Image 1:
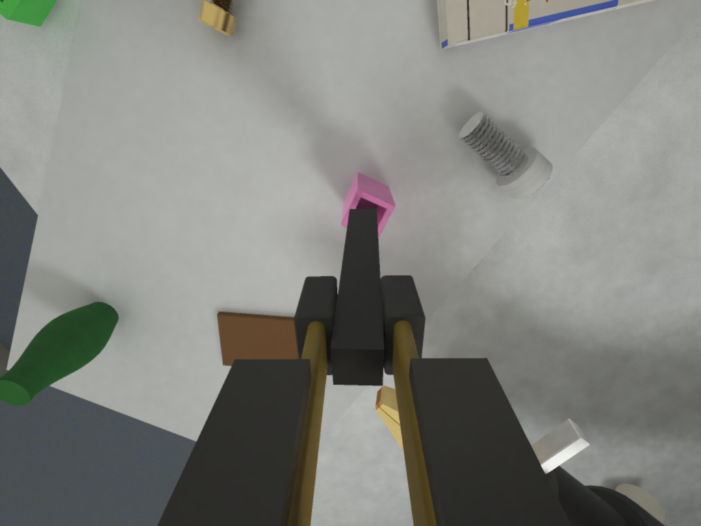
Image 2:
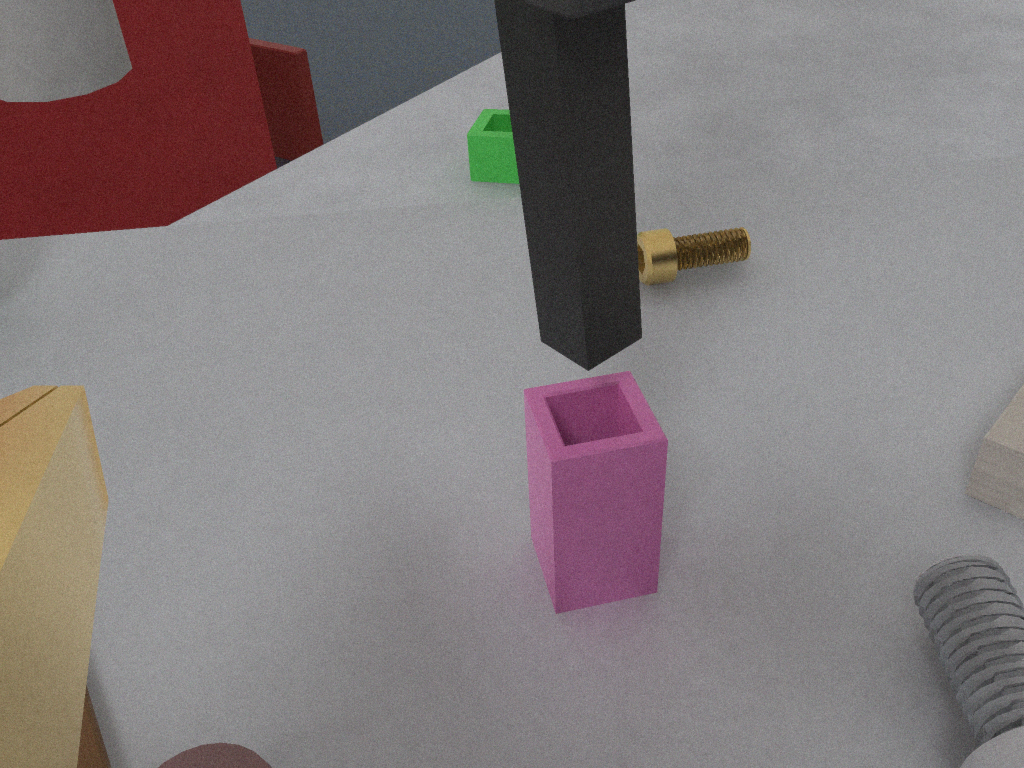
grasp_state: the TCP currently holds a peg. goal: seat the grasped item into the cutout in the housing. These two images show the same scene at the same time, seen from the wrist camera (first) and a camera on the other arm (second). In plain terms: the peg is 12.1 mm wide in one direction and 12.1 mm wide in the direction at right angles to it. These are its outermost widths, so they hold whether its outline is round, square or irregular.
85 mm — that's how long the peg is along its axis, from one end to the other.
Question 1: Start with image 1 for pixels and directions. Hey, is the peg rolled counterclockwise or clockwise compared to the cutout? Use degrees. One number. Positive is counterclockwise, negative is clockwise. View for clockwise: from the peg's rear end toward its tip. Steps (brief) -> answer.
Across its tip, its midline runs from (349, 221) to (376, 221)
Matched to the cutout, that would run from (351, 216) to (375, 226)
So it's rolled about 26° counterclockwise
Answer: +26
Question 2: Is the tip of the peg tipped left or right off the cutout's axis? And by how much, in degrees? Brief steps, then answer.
Tip at (363, 221)
50 mm back along its center line: (360, 283)
If it were straight, that would be at (366, 273)
The difference has a component of 6.1 px left
At about 3.11 px/mm, that's 6.1 / 3.11 = 2.0 mm
Its rear end leans asin(2.0 / 50) = 2° that way, so its tip points right
Answer: 2° right
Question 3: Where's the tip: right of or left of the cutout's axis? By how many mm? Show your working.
Tip at (363, 221), cutout at (367, 215)
Gap along the axis ≈ 13.4 mm
Pushed straight in, it lands at (362, 212)
Its miss has a component of 4.9 px left
Scale that way ≈ 2.04 px/mm
Offset = 4.9 / 2.04 = 2.4 mm
Answer: 2.4 mm left
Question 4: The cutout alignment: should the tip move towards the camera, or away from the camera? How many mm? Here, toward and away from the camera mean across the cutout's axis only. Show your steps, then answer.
Image 1: tip at (363, 221), cutout at (367, 215)
Image 2: tip at (591, 339), cutout at (593, 412)
Let g be the gap along the axis, d the offset away from image 1's camera, and s the offset to the right in image 1
s ≈ -2.4 mm
In image 1 it looks 2.4 mm out along the axis: 0.32 g + 0.95 d + 0.02 s = 2.4
In image 2 it looks 12.3 mm out along the axis: 0.77 g - 0.46 d - 0.44 s = 12.3
Solving: g = 13.4 mm, d = -1.9 mm
Answer: 1.9 mm away
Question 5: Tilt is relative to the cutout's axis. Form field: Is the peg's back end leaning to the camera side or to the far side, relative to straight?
The back end leans 4° to the far side.
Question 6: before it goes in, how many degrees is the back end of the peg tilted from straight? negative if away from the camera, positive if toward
-4°
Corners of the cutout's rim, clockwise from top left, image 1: (361, 197), (386, 209), (374, 233), (349, 222)
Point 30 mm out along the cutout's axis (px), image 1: (370, 239)
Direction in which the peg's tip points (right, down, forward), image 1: [0.05, -0.51, 0.86]
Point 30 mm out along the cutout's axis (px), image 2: (593, 263)
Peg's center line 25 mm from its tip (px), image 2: (578, 207)
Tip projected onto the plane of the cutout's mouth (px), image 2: (590, 401)
